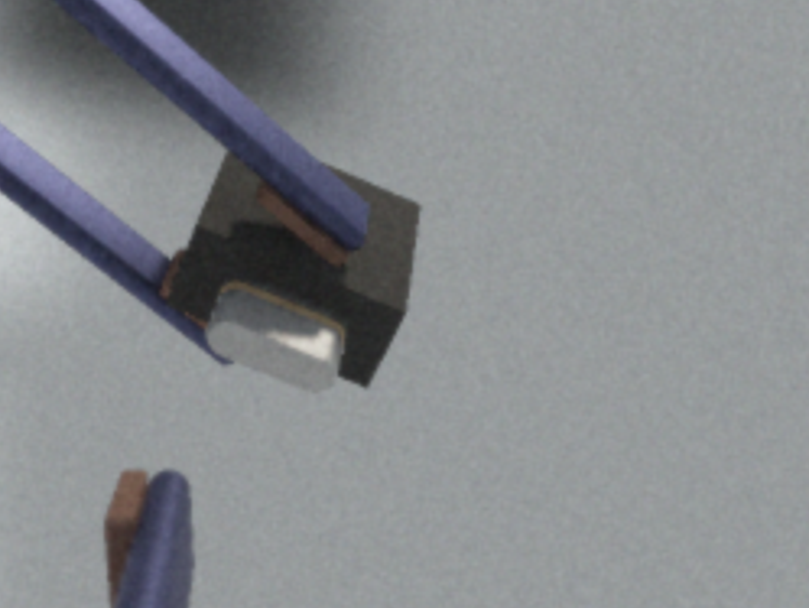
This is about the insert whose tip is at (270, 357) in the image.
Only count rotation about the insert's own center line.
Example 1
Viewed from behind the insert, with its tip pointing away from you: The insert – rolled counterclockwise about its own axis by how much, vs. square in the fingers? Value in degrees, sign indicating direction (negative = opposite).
-20
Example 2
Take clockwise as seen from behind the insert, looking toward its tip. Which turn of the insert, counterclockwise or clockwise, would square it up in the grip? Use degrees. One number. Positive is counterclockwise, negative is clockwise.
20
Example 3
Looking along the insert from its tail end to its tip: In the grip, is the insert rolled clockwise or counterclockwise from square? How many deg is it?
Clockwise, 20°
